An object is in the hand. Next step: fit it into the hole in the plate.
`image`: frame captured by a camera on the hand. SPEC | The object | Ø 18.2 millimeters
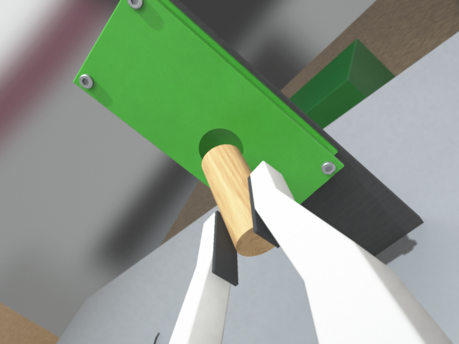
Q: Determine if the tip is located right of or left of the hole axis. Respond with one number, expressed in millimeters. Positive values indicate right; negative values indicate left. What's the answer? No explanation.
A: 2.1

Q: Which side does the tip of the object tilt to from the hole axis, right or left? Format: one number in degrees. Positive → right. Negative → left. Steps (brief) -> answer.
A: Tip at (221, 161)
30 mm back along its center line: (246, 211)
If it were straight, that would be at (210, 196)
The difference has a component of 39.9 px right
At about 2.74 px/mm, that's 39.9 / 2.74 = 14.6 mm
Its tail end leans asin(14.6 / 30) = 29° that way, so its tip points left
=> -29

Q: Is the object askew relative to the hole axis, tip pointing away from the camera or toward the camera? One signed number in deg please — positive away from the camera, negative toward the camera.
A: -8

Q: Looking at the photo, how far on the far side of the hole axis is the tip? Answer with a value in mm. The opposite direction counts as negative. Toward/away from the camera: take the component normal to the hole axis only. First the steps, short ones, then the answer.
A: Tip at (221, 161), hole at (220, 149)
Gap along the axis ≈ 22.0 mm
Pushed straight in, it lands at (227, 142)
Its miss has a component of 8.8 px toward the camera
Scale that way ≈ 1.86 px/mm
Offset = 8.8 / 1.86 = 4.7 mm
=> -4.7
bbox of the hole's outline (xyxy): [198, 128, 243, 170]
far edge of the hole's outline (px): (214, 168)
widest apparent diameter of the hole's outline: 45 px
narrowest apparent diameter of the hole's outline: 41 px
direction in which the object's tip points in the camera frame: [-0.32, -0.64, 0.69]
